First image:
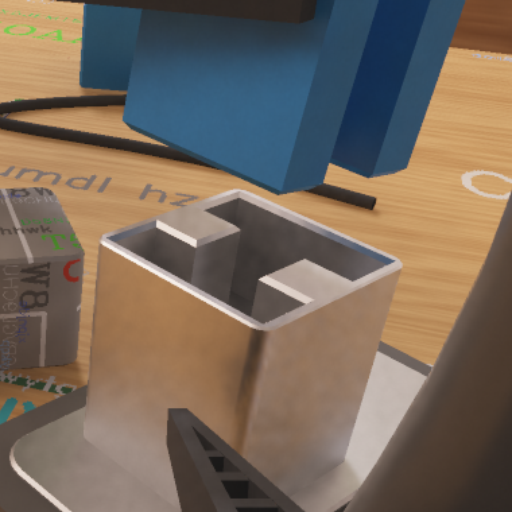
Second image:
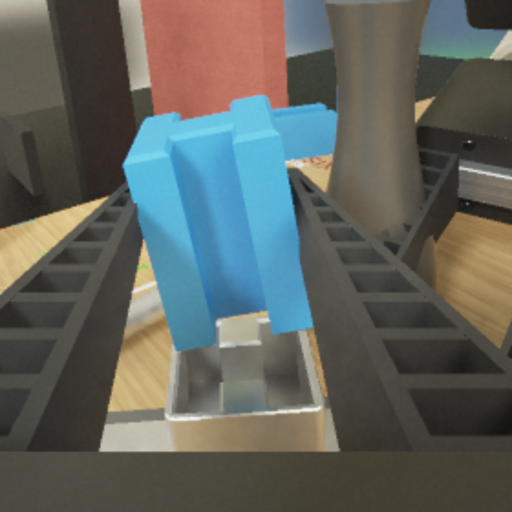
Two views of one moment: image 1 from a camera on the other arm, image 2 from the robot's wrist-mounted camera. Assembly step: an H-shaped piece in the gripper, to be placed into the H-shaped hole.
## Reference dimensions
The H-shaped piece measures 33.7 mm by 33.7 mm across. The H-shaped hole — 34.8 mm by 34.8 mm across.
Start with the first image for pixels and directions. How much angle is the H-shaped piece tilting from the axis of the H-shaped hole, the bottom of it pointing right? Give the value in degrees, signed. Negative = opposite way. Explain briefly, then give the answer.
Bottom at [262, 151]
10 mm back along its center line: [278, 90]
If it were straight, that would be at [273, 90]
The difference has a component of 4.8 px right
At about 6.37 px/mm, that's 4.8 / 6.37 = 0.8 mm
Its top leans asin(0.8 / 10) = 5° that way, so its bottom points left
Answer: -5
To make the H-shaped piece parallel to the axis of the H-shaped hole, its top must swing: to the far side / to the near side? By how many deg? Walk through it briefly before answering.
If it were straight, the H-shaped piece would be seen about 70° from end-on
It's seen about 75° from end-on
Its top leans 75 - 70 = 5° to the far side, so its bottom points to the near side
Answer: near side, 5°
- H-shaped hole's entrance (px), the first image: [250, 249]
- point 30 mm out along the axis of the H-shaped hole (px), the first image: [282, 79]
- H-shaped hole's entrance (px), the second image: [241, 359]
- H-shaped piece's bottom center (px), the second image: [242, 302]
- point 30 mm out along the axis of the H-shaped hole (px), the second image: [233, 265]
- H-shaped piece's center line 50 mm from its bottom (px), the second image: [202, 125]
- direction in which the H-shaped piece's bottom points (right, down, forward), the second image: [0.20, 0.92, 0.33]
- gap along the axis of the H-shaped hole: 18.5 mm
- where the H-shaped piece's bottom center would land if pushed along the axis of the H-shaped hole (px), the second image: [247, 359]
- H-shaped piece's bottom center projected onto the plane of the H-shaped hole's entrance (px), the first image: [244, 251]
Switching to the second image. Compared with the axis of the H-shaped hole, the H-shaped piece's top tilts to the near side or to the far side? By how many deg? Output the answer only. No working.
0°
